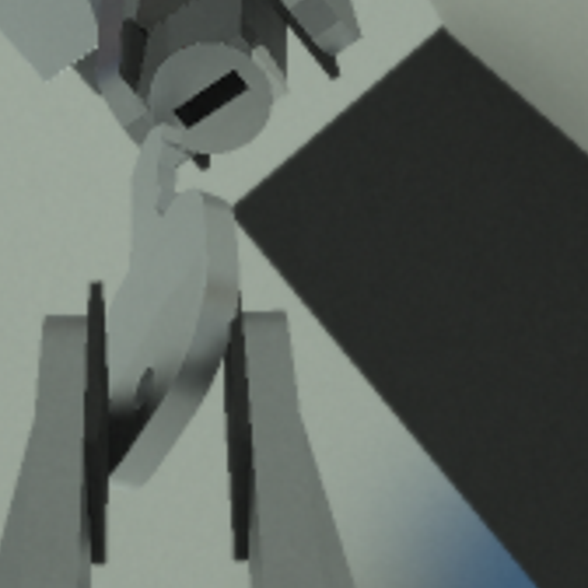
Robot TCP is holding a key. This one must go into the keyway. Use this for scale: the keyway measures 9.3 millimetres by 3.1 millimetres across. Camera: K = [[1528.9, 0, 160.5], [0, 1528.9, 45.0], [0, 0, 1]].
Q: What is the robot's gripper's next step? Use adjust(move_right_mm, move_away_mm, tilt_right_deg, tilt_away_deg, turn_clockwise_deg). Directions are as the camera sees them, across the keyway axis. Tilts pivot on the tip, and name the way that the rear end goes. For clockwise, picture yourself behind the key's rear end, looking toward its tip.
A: adjust(5.8, -5.0, -5, -6, 25)
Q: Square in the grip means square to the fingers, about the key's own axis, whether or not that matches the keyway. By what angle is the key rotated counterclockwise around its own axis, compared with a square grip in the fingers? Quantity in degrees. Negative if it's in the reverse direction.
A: -27
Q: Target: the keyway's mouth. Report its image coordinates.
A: (210, 99)
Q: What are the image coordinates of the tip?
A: (156, 139)
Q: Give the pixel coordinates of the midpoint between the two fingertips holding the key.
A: (165, 341)
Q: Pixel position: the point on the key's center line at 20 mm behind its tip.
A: (157, 244)
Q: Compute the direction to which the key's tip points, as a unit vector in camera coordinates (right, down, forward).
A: [-0.01, -0.50, 0.86]
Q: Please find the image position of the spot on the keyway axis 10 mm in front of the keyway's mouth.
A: (207, 138)
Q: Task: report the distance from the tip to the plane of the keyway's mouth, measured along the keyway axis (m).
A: 0.002
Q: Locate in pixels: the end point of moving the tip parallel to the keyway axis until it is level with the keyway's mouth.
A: (157, 130)
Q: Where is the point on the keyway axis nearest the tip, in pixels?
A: (209, 108)
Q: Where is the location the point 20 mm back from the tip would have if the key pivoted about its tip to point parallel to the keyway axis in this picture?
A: (142, 227)
